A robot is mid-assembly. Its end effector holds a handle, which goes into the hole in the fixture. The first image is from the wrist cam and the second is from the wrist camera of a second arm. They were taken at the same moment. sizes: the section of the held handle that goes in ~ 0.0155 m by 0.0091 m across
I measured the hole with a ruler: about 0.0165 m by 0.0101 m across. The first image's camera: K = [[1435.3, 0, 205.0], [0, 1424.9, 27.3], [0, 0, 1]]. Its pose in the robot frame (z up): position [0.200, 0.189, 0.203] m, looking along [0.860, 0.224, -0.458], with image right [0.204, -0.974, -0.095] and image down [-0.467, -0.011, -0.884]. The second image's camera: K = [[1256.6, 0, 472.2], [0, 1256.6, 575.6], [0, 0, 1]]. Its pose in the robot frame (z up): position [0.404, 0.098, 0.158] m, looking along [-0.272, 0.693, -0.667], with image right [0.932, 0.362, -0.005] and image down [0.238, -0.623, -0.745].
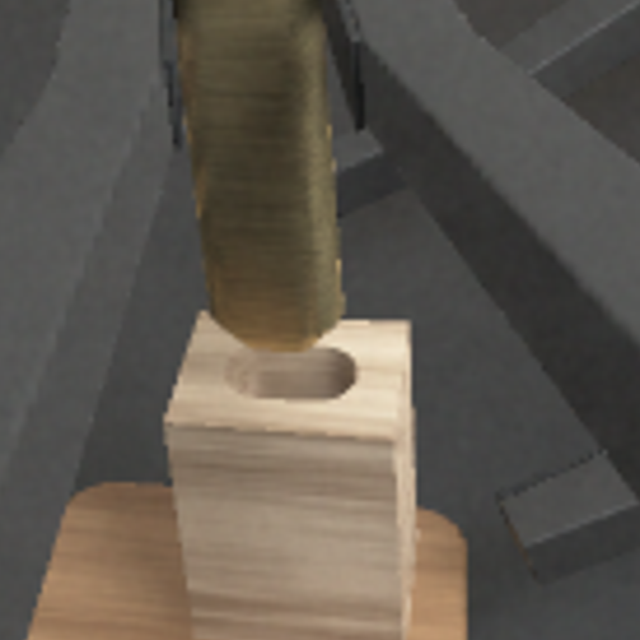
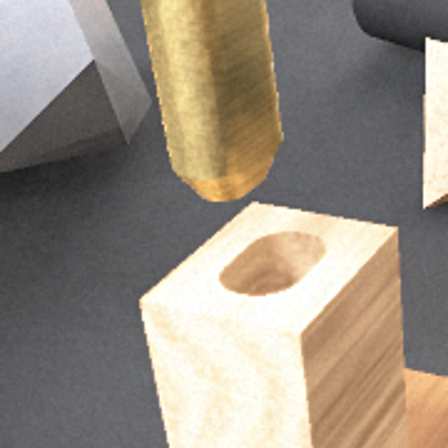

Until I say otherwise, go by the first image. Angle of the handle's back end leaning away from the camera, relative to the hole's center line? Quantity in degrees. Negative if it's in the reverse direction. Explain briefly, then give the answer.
If it were straight, the handle would be seen about 50° from end-on
It's seen about 49° from end-on
Its back end leans 50 - 49 = 1° closer to the camera, so its leading end points farther from the camera
So: -1
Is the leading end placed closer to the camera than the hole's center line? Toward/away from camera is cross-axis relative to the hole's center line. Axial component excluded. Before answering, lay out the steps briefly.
The first image: leading end at (278, 335), hole at (290, 371)
The second image: leading end at (233, 184), hole at (274, 262)
Let g be the gap along the axis, d the offset away from the first image's camera, and s the offset to the right in the first image
s ≈ -1.0 mm
In the first image it looks 4.1 mm out along the axis: 0.75 g + 0.66 d = 4.1
In the second image it looks -3.6 mm across the axis (right is positive): 0.95 d - 0.32 s = -3.6
Solving: g = 9.1 mm, d = -4.1 mm
So: Yes
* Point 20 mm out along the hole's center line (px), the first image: (278, 237)
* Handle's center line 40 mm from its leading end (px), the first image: (249, 36)
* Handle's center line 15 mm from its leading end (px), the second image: (212, 52)
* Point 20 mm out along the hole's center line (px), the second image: (253, 95)
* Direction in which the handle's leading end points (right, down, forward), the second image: [0.02, 0.75, 0.66]
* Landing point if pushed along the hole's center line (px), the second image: (243, 256)
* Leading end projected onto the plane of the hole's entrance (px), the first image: (284, 395)
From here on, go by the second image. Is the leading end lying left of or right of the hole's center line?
Left
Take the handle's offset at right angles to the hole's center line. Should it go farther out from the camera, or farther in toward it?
Farther in toward the camera, 2.3 mm.
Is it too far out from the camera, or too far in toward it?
Too far out from the camera, 2.3 mm.
